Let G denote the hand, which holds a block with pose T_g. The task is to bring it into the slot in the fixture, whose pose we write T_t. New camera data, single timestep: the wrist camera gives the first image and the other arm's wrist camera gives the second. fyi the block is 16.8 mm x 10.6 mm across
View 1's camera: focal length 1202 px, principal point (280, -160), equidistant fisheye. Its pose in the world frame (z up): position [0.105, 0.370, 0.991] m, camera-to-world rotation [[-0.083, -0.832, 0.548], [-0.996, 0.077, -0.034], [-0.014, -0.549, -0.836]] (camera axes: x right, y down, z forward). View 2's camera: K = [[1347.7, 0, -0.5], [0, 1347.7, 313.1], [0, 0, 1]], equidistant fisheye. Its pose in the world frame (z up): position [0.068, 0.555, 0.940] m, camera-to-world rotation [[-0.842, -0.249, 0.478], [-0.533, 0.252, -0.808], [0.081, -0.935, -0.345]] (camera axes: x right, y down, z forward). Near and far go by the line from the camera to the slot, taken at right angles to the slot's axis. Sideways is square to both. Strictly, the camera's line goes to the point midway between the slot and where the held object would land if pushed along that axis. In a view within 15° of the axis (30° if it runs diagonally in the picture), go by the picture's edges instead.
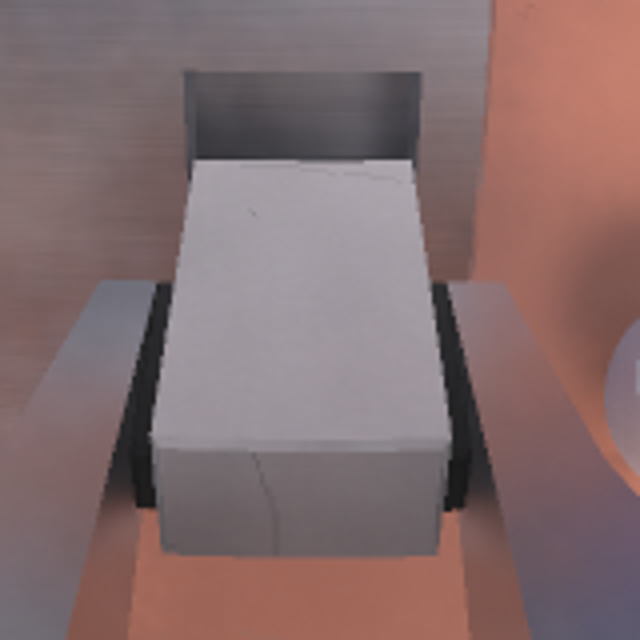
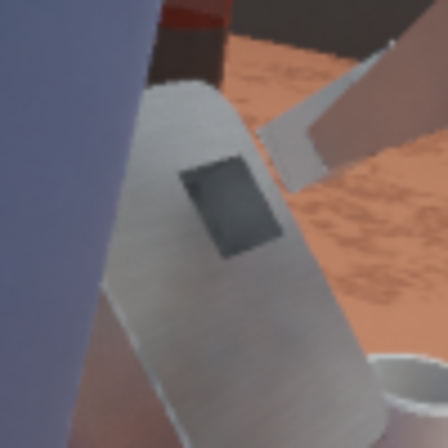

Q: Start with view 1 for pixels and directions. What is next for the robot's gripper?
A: It's lined up and straight, so push it straight in.
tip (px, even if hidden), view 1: (302, 213)
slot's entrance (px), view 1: (302, 144)
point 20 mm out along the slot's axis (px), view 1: (302, 276)
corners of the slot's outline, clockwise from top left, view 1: (182, 70), (422, 71), (414, 211), (188, 210)
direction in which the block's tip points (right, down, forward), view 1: [0.02, -0.27, 0.96]
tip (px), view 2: (295, 156)
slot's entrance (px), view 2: (233, 205)
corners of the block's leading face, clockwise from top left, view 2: (256, 134), (302, 122), (332, 177), (288, 192)
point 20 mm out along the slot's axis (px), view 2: (334, 144)
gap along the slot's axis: 13 mm
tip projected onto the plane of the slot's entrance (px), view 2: (229, 196)
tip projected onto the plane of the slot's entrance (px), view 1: (302, 130)
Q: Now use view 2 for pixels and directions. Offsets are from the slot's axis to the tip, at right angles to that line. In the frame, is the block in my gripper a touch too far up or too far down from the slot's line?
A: up
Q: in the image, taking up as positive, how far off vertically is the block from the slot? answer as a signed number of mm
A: +1 mm
